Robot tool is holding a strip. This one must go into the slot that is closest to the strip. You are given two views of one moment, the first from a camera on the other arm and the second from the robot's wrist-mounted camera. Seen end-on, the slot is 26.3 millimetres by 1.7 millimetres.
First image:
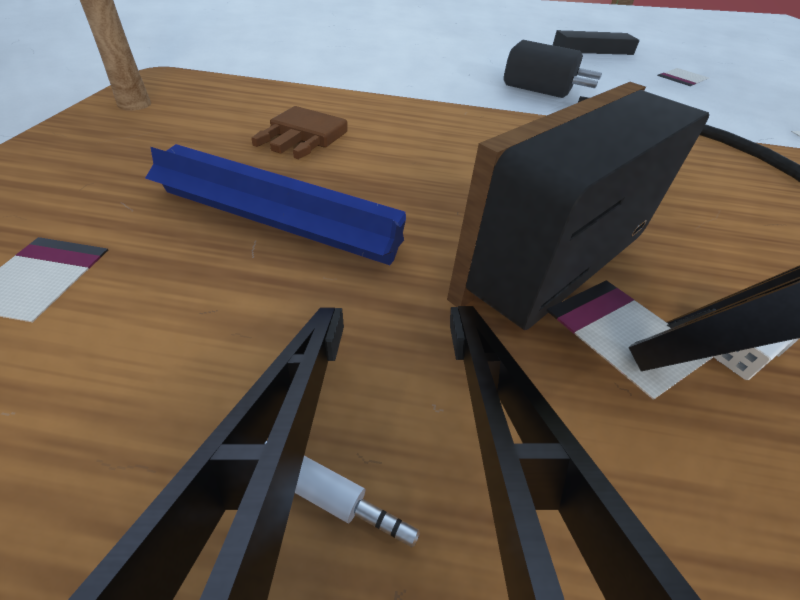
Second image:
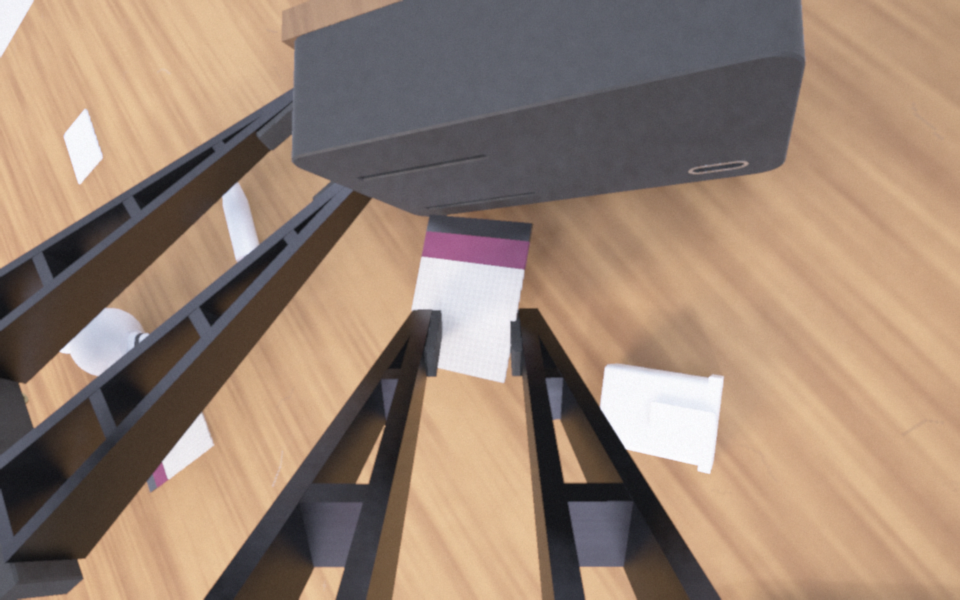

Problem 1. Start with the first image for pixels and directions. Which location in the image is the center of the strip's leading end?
(577, 294)
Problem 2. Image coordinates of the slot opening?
(566, 287)
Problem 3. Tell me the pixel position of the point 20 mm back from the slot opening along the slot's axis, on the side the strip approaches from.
(629, 326)
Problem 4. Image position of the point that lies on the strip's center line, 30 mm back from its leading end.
(671, 366)
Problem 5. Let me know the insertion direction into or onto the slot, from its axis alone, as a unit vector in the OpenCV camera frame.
[-0.68, -0.55, 0.49]
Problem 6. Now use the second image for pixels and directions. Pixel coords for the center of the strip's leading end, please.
(479, 218)
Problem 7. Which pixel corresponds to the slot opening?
(478, 201)
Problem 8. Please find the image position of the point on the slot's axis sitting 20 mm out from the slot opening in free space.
(479, 291)
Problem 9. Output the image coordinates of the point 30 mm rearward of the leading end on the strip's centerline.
(454, 353)
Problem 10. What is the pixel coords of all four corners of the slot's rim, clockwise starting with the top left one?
(425, 207), (533, 192), (536, 194), (429, 209)
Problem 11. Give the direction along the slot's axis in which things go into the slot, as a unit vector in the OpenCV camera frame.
[-0.01, -1.00, 0.09]
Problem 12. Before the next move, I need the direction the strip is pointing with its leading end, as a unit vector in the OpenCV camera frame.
[0.18, -0.98, 0.05]
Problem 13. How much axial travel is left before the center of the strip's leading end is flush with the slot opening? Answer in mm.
3.9 mm
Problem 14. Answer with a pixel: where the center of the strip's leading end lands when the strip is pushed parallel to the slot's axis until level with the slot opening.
(479, 201)
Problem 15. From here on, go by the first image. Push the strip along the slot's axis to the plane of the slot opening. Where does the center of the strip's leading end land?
(565, 287)
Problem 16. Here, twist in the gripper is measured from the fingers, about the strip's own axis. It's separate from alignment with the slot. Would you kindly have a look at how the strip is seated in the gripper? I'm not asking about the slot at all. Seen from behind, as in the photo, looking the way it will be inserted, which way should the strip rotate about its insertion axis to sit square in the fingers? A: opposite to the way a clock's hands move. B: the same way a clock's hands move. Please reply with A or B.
B
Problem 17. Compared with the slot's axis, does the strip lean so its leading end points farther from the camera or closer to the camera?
farther
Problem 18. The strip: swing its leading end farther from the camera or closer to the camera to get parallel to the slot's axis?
closer
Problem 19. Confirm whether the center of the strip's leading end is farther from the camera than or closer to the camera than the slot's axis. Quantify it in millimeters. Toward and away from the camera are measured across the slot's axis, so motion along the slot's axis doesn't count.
farther, 0.1 mm
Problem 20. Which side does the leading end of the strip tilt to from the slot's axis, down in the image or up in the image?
up
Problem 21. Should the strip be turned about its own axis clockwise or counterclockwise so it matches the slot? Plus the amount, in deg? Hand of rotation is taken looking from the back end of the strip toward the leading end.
0 degrees
